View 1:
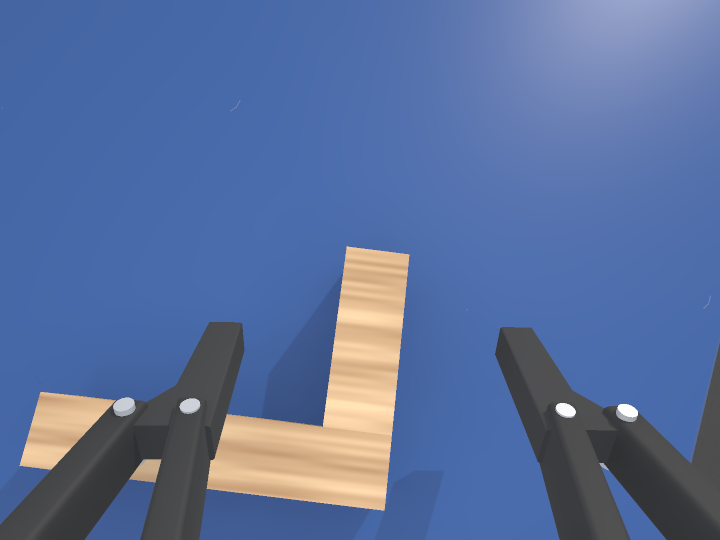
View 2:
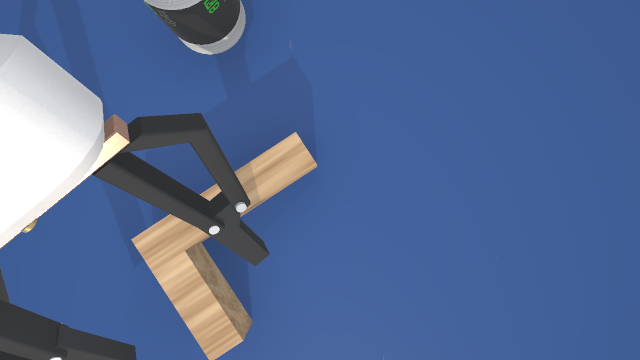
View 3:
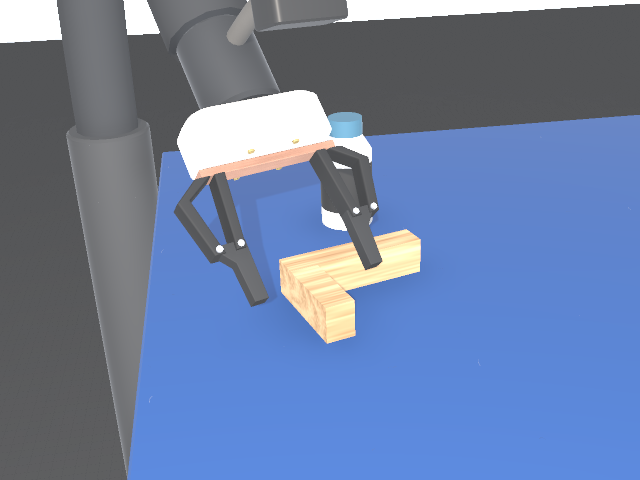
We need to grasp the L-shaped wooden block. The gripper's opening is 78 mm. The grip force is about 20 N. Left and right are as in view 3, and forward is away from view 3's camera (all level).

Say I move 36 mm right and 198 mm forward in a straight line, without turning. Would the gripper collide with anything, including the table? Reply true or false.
true
